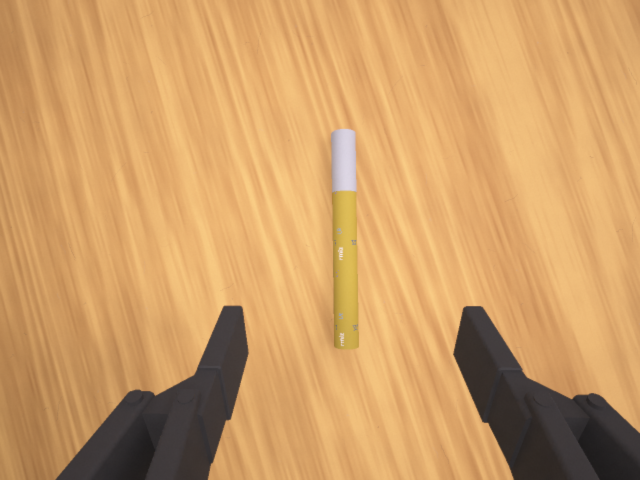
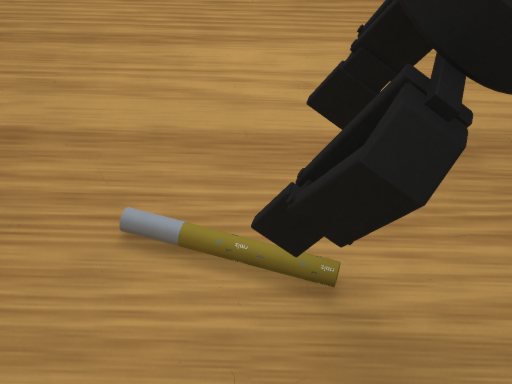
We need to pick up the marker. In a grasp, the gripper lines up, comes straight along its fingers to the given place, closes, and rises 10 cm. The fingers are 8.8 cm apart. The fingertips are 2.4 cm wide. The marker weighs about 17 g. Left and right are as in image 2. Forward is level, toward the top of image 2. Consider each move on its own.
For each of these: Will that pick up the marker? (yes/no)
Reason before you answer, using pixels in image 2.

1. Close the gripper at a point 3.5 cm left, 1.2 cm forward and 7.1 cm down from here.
Open fingertips: (209, 295) and (259, 189)
Their height above the table: 1.9 cm
Way in: clear.
The fingers overlap it by 0.3 cm from their tips.
They meet a corner or a slope.
That's too steep for friction to hold.
Answer: no

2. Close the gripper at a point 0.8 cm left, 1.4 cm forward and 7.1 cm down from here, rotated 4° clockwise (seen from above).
Open fingertips: (253, 291) and (304, 188)
Their height above the table: 1.9 cm
Way in: clear.
The fingers overlap it by 0.3 cm from their tips.
They meet a corner or a slope.
That's too steep for friction to hold.
Answer: no
